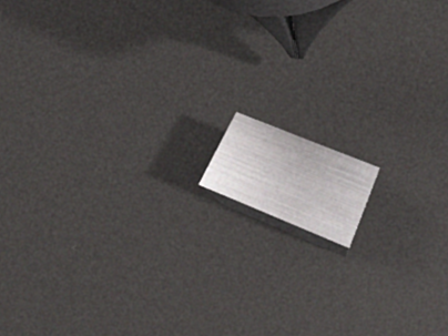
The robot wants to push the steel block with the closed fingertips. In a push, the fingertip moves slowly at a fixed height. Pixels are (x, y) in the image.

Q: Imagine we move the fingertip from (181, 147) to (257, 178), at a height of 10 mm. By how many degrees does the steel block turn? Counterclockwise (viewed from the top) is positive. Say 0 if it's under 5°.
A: 0
